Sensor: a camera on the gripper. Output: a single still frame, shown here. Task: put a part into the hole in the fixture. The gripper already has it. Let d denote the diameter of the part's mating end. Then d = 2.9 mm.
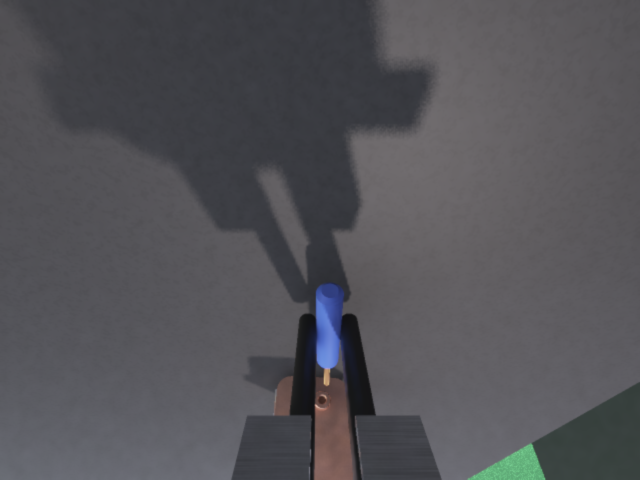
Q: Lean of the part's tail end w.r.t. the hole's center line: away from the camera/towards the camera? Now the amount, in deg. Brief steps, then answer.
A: If it were straight, the part would be seen about 22° from end-on
It's seen about 20° from end-on
Its tail end leans 22 - 20 = 2° towards the camera, so its leading end points away from the camera
Final answer: 2° towards
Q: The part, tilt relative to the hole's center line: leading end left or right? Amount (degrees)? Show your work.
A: Leading end at x=326, y=385
50 mm back along its center line: x=328, y=343
If it were straight, that would be at x=338, y=343
The difference has a component of 10.2 px left
At about 2.23 px/mm, that's 10.2 / 2.23 = 4.6 mm
Its tail end leans asin(4.6 / 50) = 5° that way, so its leading end points right
Final answer: 5° right
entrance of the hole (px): x=322, y=399
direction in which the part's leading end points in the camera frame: [0.00, 0.70, 0.72]
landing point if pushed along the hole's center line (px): x=322, y=399
